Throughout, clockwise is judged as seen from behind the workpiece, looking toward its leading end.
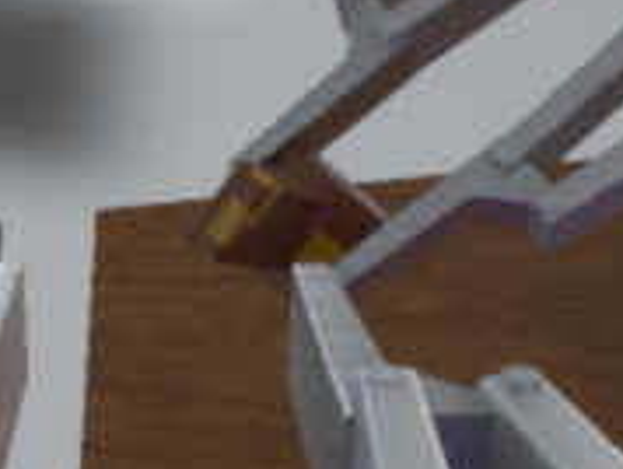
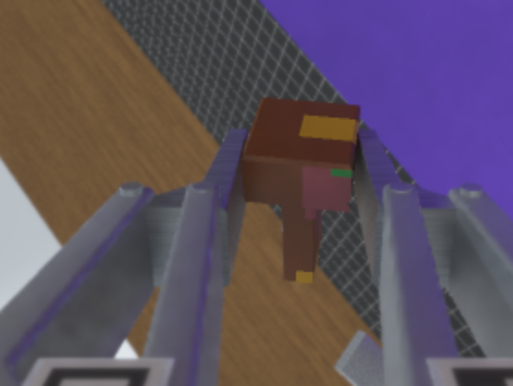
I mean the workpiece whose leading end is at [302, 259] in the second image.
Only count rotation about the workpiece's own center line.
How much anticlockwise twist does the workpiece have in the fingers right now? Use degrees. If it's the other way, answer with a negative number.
-8

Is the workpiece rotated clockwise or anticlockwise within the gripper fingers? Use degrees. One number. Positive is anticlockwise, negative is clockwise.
-8
